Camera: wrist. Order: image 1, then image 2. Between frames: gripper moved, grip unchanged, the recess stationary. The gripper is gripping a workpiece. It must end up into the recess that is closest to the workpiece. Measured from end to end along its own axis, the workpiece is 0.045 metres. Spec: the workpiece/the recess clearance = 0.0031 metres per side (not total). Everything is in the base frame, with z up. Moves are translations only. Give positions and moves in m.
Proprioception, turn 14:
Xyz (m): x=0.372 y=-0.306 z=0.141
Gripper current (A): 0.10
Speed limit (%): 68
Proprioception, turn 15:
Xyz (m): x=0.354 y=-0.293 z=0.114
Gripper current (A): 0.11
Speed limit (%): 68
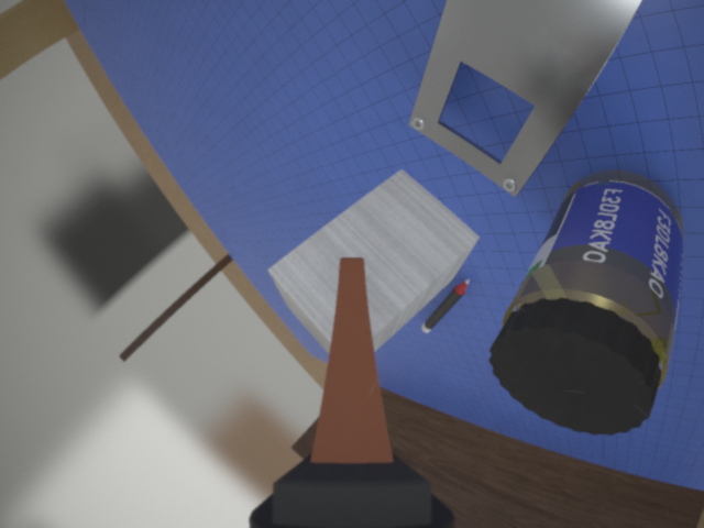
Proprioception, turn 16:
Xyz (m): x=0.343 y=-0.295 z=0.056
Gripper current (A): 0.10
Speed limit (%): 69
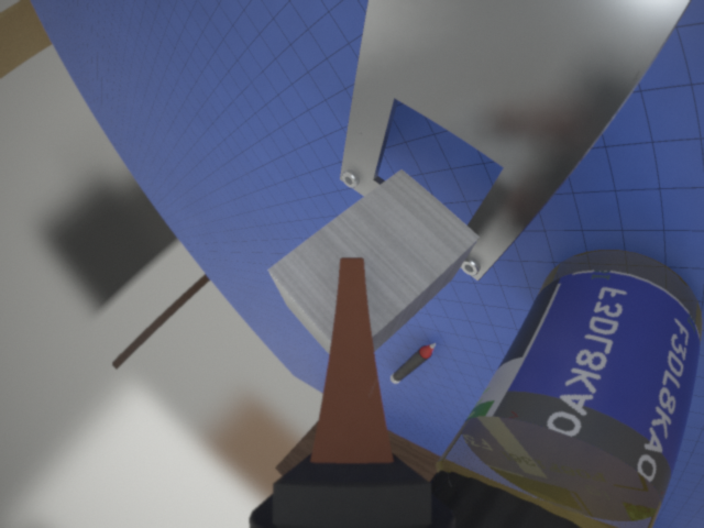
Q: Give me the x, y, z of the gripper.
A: x=0.343 y=-0.295 z=0.056
